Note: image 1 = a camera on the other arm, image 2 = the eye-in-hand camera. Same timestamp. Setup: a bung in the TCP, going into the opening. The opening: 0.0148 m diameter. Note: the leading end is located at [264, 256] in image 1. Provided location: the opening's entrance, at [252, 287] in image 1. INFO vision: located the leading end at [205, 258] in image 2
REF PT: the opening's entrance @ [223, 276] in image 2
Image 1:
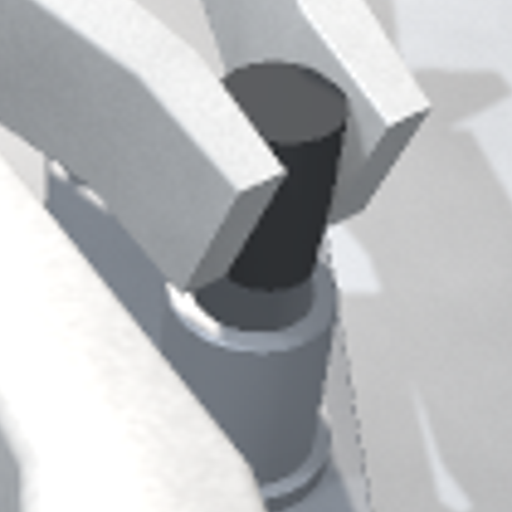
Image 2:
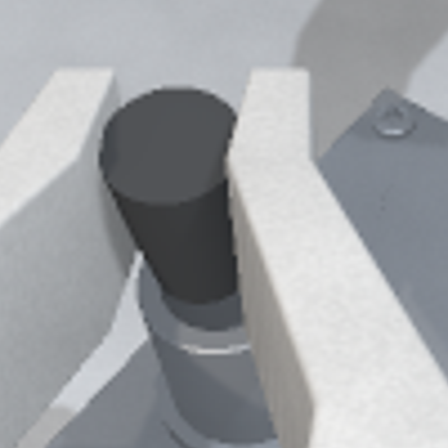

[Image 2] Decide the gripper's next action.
Tilt the bung's tail end 2° away from the camera, pivoting on its leading end. Move the bung 1 mm right. Then slide it straight in.

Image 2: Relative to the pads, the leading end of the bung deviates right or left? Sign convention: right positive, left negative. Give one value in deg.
0

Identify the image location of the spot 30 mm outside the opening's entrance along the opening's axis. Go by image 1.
[280, 87]

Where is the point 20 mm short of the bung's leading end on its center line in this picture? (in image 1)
[278, 120]

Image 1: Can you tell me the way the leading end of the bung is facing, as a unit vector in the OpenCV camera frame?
[0.00, 0.79, 0.61]

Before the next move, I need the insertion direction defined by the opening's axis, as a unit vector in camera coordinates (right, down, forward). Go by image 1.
[-0.03, 0.77, 0.64]

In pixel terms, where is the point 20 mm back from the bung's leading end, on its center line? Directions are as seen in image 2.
[175, 158]

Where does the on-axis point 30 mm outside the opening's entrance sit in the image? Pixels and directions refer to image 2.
[180, 115]

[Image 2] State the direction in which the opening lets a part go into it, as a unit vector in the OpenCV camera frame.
[-0.01, 0.60, 0.80]

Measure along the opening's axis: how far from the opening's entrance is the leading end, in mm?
4 mm

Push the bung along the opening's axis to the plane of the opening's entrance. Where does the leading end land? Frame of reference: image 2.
[210, 277]

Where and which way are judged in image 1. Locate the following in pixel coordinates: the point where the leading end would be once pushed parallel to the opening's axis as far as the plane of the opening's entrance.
[260, 282]

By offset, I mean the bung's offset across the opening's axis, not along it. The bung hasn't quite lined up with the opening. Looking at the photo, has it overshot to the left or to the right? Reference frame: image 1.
It has overshot to the right.

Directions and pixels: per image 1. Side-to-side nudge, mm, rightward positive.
-1 mm

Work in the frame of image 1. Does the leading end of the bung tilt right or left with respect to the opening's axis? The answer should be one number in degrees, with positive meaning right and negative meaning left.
2
